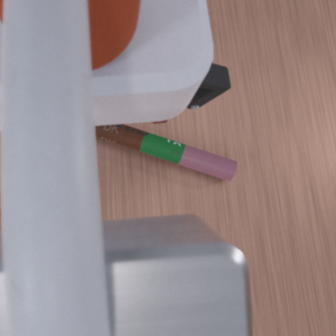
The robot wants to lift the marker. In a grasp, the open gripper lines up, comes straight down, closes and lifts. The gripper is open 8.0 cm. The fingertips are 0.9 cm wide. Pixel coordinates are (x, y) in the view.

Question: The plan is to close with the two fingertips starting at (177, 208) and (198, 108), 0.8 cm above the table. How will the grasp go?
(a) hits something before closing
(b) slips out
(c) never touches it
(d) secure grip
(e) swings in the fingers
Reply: d
